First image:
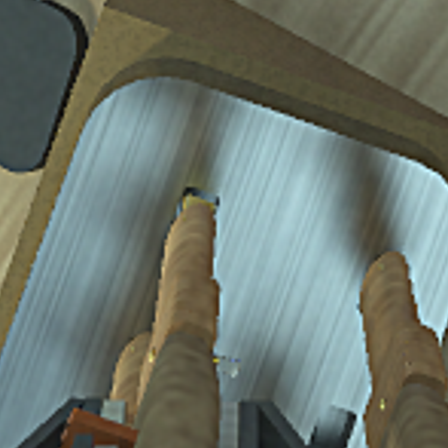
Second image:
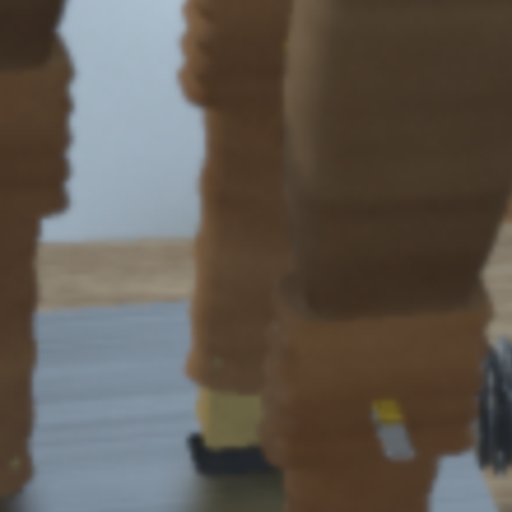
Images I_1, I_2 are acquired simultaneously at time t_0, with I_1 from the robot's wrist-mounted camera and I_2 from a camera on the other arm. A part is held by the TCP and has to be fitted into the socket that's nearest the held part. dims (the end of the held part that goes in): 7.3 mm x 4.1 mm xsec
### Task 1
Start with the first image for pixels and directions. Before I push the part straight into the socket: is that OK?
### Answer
Yes. It's lined up and straight, so slide it straight in.
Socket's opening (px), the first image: [193, 220]
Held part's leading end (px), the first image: [192, 225]
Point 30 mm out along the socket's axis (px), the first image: [183, 322]
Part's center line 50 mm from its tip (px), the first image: [171, 417]
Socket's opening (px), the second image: [245, 450]
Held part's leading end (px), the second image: [249, 427]
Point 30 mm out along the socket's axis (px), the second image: [275, 119]
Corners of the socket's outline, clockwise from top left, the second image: [183, 433], [291, 424], [307, 467], [197, 478]
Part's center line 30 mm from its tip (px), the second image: [280, 90]
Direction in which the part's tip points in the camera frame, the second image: [-0.19, 0.71, 0.67]
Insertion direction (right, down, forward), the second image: [-0.19, 0.71, 0.68]
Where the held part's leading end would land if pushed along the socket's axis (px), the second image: [247, 449]
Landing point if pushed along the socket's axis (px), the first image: [192, 218]
